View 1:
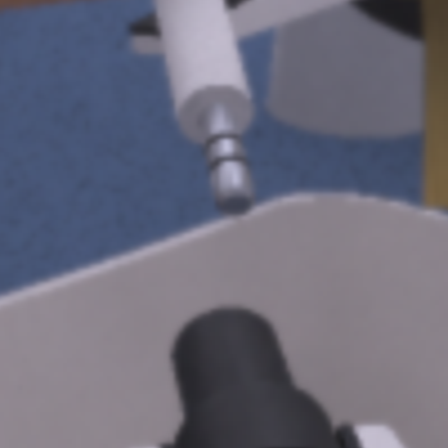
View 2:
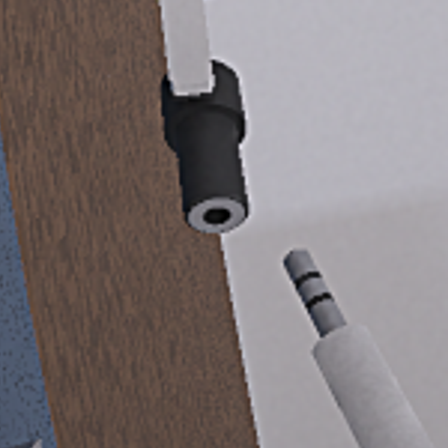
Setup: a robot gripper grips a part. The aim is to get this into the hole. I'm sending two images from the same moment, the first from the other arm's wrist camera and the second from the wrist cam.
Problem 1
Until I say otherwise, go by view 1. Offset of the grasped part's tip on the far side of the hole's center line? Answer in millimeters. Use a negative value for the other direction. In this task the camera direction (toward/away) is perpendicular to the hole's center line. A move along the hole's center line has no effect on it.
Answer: -7.8
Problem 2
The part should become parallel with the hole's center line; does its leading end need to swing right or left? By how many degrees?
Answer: right, 4°
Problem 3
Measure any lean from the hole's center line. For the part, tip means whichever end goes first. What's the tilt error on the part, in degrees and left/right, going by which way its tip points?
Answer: 4° left
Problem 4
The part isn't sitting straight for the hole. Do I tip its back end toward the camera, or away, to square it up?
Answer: Away
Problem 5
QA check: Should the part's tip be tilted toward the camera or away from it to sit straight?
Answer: The tip should be tilted 12° toward the camera.
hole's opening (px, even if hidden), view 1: [224, 349]
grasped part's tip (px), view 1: [236, 205]
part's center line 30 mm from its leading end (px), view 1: [195, 27]
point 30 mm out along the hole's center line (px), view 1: [180, 202]
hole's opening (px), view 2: [216, 215]
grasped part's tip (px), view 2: [294, 255]
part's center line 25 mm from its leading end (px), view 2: [380, 417]
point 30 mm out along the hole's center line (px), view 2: [246, 417]
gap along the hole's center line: 9.7 mm
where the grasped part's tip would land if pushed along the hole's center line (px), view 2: [282, 195]
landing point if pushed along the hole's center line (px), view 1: [255, 254]
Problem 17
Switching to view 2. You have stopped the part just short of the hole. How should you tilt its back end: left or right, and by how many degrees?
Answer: Left, 13°
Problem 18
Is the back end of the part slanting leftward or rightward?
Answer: It slants rightward.
